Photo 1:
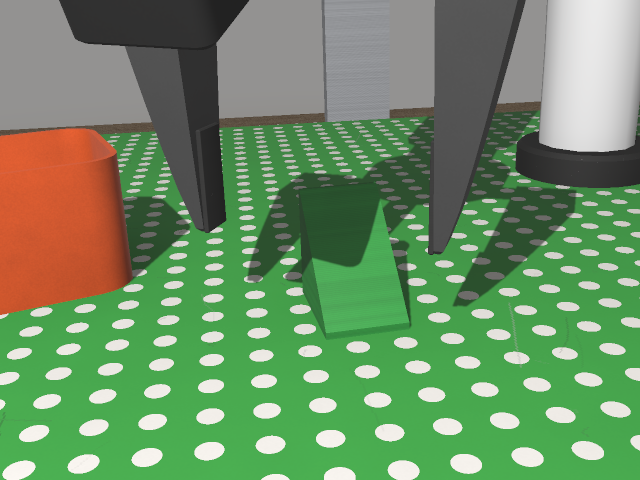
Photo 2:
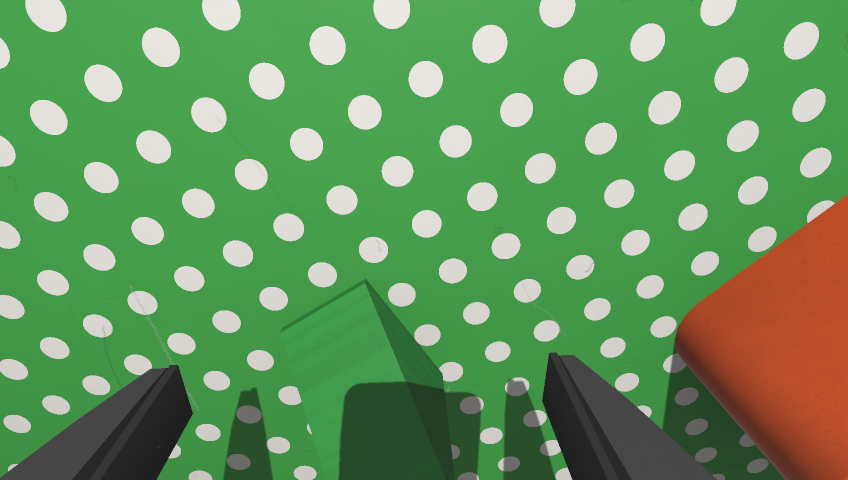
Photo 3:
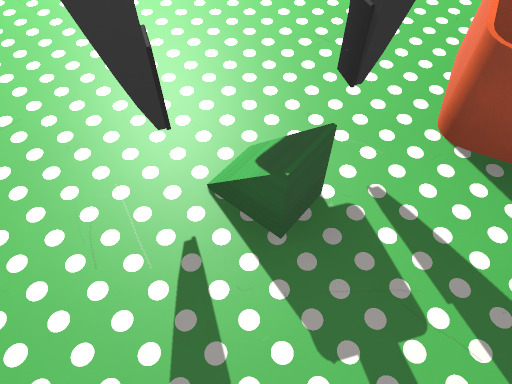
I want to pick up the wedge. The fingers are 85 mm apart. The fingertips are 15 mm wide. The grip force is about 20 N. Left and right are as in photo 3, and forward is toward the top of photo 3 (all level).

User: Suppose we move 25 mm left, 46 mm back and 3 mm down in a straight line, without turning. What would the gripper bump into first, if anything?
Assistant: The wedge
